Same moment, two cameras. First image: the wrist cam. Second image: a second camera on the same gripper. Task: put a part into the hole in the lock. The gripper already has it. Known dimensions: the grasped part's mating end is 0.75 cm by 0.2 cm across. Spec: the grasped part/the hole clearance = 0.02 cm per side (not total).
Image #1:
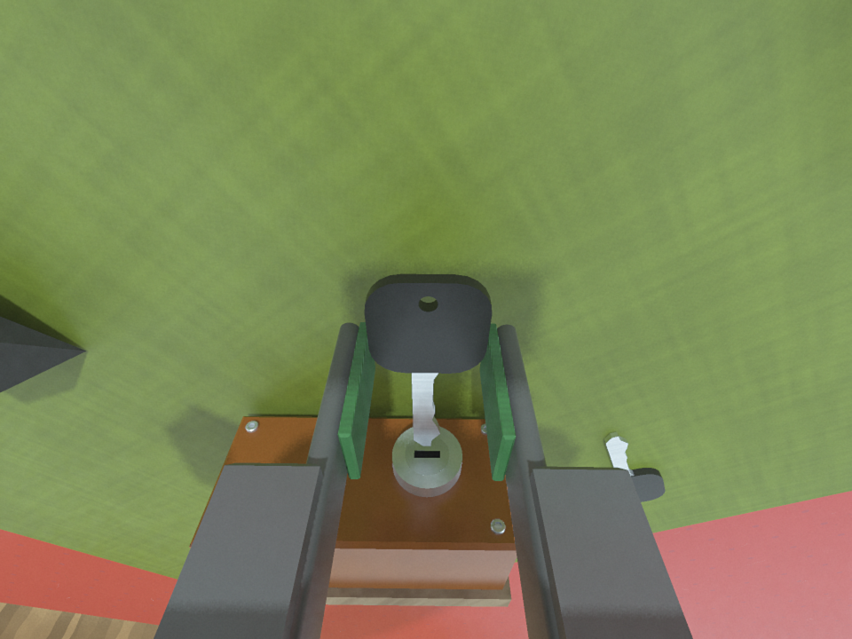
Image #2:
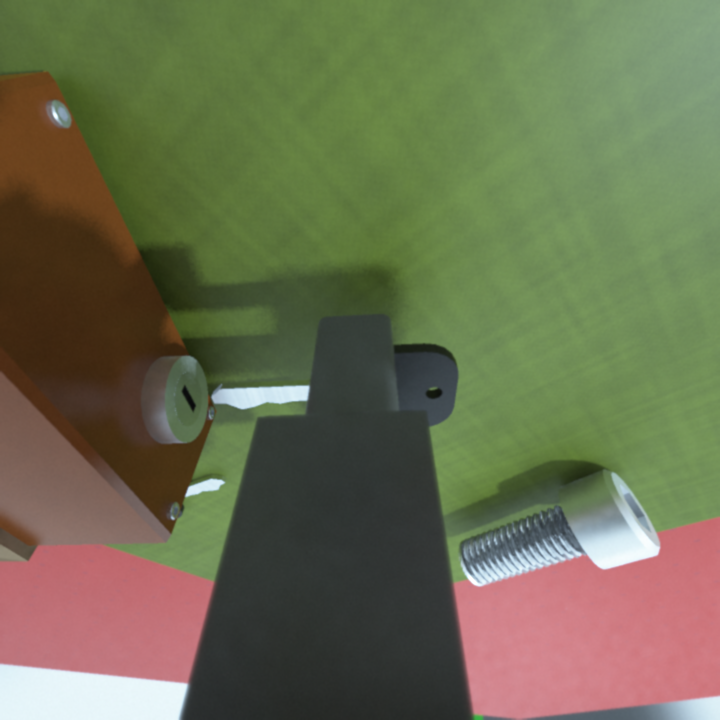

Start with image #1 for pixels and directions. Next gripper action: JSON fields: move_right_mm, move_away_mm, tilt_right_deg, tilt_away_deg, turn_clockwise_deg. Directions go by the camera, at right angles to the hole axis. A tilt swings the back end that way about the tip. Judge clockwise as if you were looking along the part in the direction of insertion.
{"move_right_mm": 0.2, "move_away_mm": 0.0, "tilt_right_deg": 0, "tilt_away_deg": 0, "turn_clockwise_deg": 0}

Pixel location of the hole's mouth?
[427, 454]

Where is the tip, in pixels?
[426, 442]

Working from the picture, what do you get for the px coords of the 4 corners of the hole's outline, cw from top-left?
[414, 450], [440, 450], [440, 458], [414, 457]

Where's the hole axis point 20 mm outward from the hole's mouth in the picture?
[427, 415]

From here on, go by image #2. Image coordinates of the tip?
[214, 397]

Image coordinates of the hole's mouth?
[188, 398]

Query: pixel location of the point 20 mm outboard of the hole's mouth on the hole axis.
[268, 395]

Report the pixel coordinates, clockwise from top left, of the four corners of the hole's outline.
[184, 384], [196, 405], [193, 412], [181, 391]

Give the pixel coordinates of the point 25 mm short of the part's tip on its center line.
[314, 393]

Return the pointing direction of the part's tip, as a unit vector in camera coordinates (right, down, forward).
[-1.00, 0.04, 0.05]

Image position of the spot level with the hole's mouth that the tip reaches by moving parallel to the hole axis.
[188, 398]

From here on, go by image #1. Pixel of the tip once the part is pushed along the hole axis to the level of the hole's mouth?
[426, 454]
